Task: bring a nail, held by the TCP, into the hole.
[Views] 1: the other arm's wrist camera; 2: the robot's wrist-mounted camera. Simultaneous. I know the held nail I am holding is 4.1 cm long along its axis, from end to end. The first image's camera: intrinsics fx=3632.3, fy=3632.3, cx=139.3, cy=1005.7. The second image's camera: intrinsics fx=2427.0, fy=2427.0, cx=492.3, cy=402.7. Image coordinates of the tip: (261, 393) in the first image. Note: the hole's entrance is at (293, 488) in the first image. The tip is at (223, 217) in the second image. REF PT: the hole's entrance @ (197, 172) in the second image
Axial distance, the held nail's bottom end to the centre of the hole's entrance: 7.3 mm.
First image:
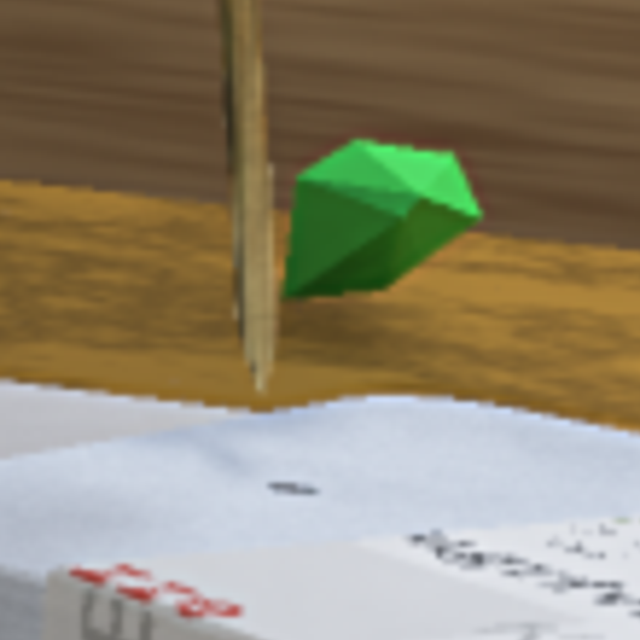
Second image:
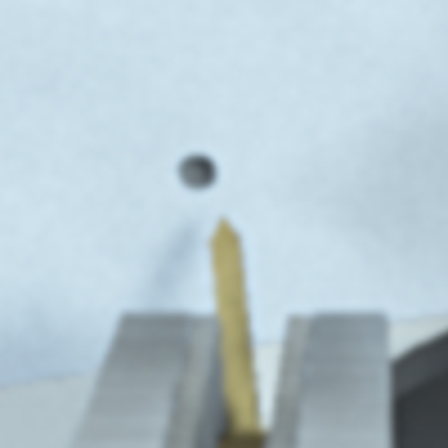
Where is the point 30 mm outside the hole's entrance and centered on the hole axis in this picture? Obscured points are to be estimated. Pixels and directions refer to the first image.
(334, 89)
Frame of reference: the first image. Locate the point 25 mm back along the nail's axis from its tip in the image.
(242, 56)
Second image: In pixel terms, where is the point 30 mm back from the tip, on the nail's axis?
(240, 394)
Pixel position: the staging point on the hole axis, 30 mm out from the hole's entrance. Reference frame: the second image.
(160, 315)
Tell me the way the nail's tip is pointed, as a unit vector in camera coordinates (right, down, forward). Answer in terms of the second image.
[-0.14, -0.56, 0.82]
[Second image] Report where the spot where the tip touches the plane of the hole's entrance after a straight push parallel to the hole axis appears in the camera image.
(230, 185)
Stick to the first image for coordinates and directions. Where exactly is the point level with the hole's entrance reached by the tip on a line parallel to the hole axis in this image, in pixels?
(252, 488)
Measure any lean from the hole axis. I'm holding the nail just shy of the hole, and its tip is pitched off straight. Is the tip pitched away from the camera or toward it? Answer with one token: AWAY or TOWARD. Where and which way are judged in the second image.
TOWARD
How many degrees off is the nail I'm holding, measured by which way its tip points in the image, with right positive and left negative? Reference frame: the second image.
-9.0°
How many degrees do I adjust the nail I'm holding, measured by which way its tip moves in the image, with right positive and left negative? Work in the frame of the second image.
9.0°
